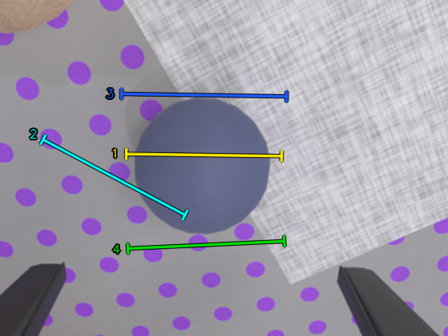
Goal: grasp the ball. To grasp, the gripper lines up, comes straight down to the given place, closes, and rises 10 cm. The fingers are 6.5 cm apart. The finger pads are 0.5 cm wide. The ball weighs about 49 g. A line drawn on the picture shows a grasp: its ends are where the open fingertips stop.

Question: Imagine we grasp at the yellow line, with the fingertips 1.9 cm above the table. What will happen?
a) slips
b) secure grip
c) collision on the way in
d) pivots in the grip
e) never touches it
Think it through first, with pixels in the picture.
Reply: Open fingertips: [126, 153] and [281, 156]
Way in: clear.
The fingers overlap it by 3.5 cm from their tips.
Width at the pads: 5.3 cm
Once gripped, the pads press on it head-on.
Weight: about 49 g
Center of mass: [202, 165], 0.2 cm horizontally from the middle of where it's gripped
The pads can hold that.
Answer: b
